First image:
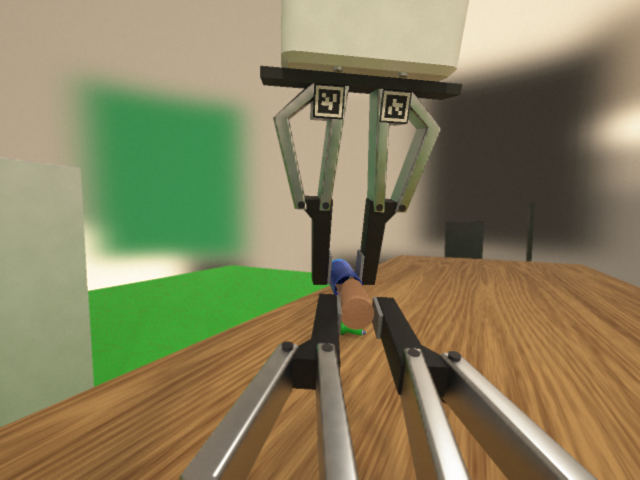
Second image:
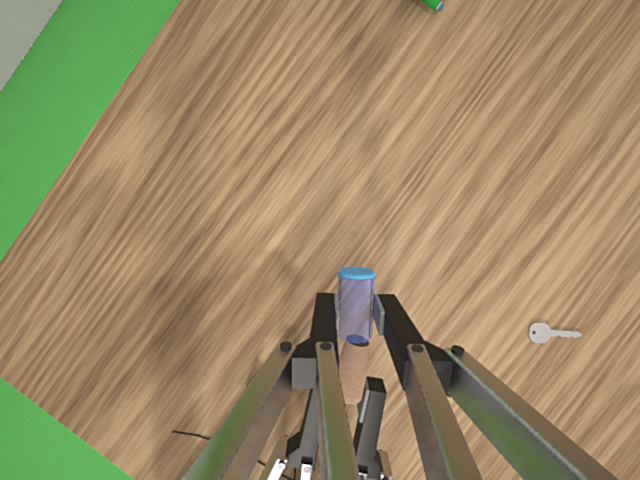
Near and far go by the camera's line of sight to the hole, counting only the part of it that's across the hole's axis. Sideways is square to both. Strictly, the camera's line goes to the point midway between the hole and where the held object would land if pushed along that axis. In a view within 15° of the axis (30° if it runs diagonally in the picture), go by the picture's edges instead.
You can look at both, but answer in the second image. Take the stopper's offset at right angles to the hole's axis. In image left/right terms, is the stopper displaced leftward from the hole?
No
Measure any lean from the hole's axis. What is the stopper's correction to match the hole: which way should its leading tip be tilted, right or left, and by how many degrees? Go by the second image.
Left, 9 degrees
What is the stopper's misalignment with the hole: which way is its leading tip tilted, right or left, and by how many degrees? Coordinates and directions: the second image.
Right, 9 degrees
